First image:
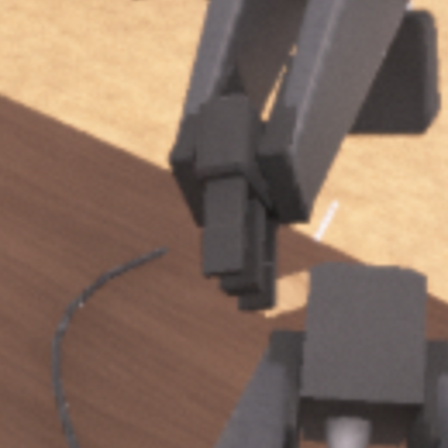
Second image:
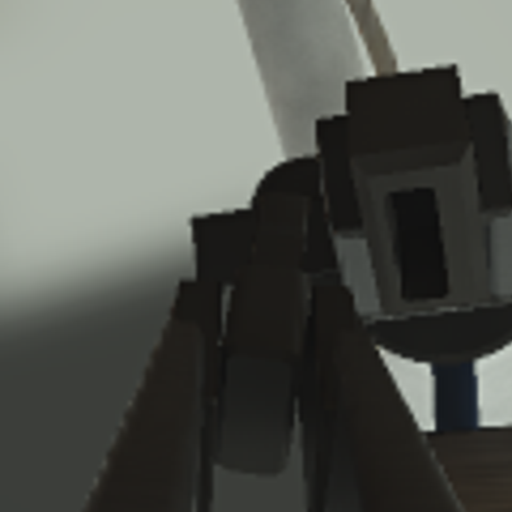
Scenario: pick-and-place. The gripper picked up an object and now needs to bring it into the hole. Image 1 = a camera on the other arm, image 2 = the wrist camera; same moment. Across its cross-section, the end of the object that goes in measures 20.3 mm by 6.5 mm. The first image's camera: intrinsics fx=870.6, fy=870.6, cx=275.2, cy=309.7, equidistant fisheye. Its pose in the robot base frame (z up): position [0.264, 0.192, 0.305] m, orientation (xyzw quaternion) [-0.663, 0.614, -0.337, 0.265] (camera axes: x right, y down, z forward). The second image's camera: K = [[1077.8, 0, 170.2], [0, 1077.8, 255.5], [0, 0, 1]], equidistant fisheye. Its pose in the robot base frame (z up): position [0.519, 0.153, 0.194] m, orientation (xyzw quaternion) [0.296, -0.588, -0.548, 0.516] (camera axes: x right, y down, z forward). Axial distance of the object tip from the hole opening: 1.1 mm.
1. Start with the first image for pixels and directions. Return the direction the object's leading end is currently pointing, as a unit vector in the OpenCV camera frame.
[-0.01, 0.94, -0.34]

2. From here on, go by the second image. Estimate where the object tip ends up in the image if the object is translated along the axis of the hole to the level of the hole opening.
(281, 238)

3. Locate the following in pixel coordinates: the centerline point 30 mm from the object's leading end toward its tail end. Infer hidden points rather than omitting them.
(255, 413)

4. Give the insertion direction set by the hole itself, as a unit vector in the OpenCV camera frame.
[0.11, -0.67, 0.73]

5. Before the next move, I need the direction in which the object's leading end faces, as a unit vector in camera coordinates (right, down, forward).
[0.17, -0.68, 0.71]

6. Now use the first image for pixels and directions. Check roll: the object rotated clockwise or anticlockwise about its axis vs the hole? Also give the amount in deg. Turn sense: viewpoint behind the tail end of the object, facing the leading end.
Clockwise, 16°

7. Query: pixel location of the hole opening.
(355, 294)

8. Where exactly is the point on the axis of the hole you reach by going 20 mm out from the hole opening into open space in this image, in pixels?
(360, 182)

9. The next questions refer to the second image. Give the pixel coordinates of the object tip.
(281, 243)

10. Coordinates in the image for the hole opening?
(418, 247)

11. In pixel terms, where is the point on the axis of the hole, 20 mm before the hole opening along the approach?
(427, 352)

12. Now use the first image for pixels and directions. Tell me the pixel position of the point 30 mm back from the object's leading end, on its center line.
(245, 135)

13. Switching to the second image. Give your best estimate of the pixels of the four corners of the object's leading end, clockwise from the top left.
(262, 190), (310, 196), (299, 292), (254, 287)

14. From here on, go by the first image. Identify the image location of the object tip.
(241, 292)

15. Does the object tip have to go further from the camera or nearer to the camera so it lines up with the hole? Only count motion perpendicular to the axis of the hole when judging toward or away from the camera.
Nearer

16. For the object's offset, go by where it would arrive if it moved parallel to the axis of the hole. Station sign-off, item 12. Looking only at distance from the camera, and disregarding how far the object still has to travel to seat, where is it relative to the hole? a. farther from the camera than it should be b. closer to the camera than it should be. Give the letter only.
a

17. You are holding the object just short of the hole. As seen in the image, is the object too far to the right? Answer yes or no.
No

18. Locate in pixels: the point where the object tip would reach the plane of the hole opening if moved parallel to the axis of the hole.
(240, 298)
